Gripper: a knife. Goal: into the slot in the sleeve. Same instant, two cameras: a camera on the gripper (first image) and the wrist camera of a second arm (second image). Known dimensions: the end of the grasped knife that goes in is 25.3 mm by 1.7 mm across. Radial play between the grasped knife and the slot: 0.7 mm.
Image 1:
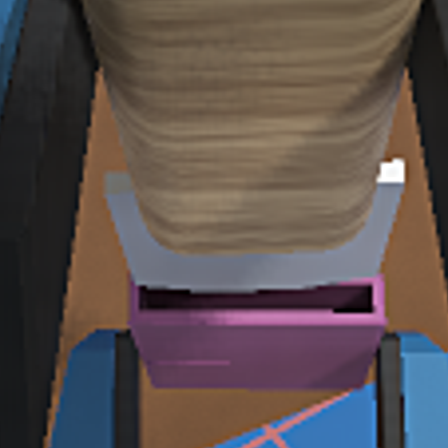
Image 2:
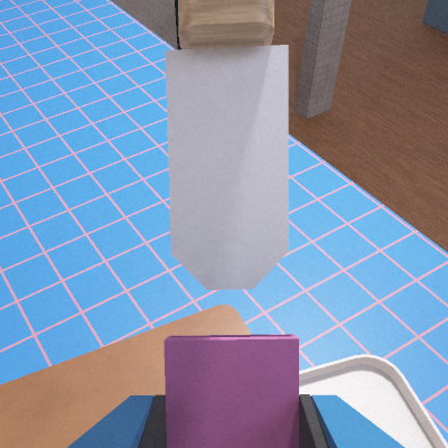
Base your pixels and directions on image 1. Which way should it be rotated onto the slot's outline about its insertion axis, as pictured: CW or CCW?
CW

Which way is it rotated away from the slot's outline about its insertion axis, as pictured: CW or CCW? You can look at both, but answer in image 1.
CCW
